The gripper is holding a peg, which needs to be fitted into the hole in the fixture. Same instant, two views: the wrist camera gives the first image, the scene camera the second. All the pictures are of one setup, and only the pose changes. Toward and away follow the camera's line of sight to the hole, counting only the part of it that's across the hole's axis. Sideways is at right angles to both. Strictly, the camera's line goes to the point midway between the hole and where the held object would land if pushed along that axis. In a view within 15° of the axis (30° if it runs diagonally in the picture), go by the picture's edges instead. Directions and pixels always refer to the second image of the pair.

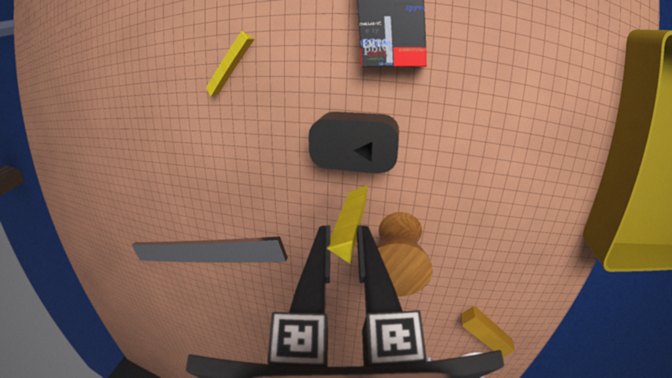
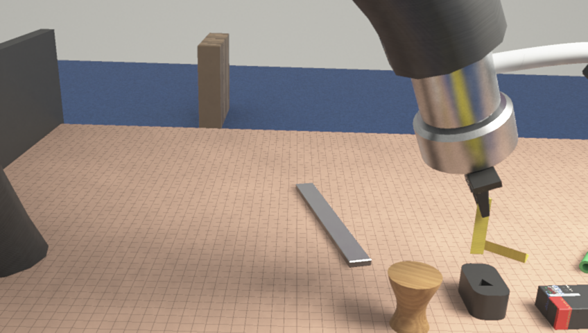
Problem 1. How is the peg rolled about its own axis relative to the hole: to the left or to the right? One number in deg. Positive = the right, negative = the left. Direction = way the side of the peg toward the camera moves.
-3.3

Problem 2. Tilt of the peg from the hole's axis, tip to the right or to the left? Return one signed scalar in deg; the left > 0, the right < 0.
0.0
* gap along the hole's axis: 29 mm

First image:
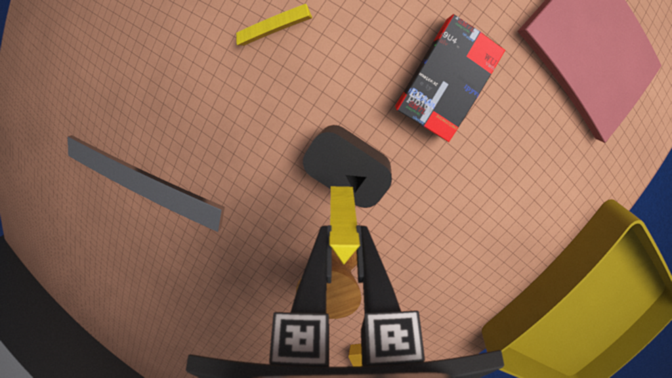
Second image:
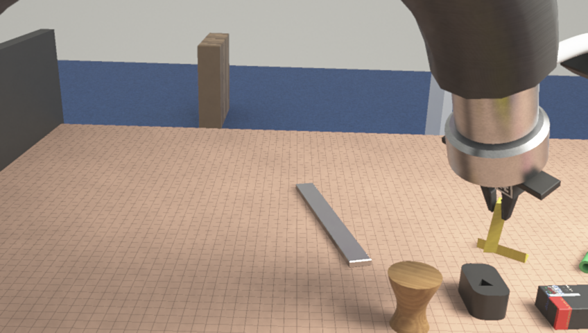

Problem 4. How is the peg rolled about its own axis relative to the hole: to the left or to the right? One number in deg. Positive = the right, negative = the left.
0.2

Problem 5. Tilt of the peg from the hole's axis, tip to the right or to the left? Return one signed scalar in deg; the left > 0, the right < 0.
4.8
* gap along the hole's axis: 27 mm

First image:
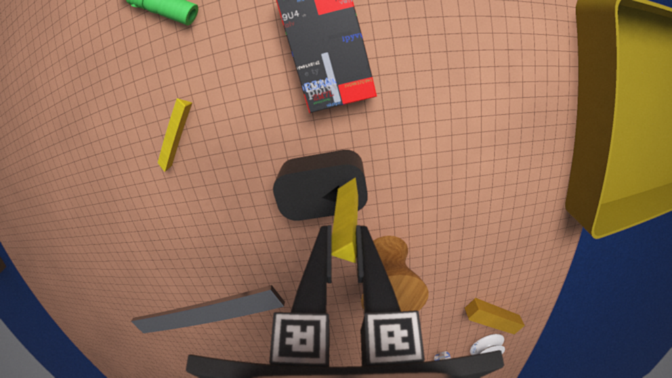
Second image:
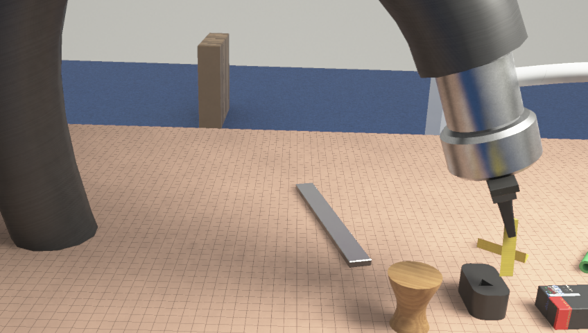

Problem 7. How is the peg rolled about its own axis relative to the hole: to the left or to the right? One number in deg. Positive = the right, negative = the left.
-1.8

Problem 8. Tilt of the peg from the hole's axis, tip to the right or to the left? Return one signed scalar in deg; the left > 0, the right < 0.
-3.7
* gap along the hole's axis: 14 mm

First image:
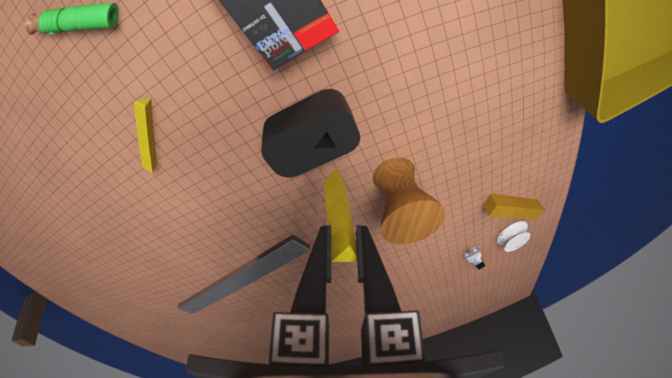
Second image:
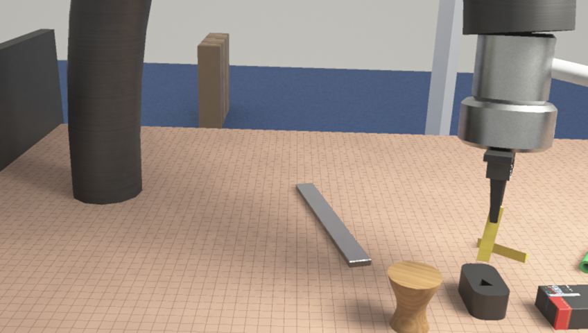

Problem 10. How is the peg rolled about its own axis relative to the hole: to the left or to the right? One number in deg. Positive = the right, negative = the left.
-2.6

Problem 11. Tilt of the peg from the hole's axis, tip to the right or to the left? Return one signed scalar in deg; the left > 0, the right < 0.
5.6
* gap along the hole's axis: 22 mm

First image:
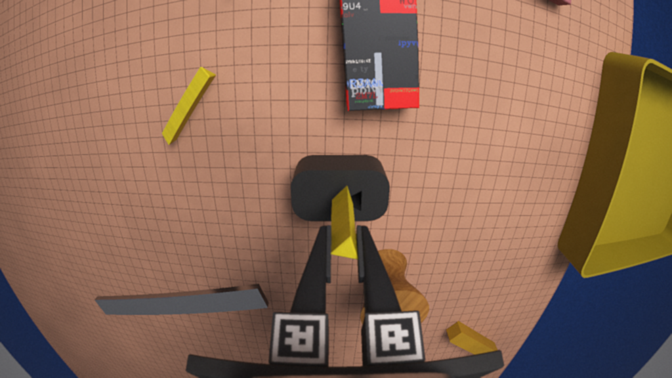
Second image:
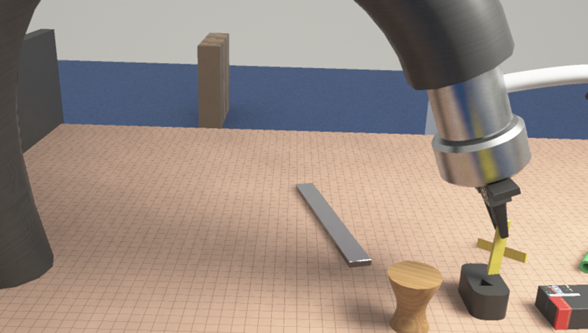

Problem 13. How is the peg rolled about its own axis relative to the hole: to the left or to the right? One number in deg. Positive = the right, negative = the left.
16.9

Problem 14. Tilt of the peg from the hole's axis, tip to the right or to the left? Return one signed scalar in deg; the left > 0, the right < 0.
3.1
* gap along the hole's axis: 6 mm
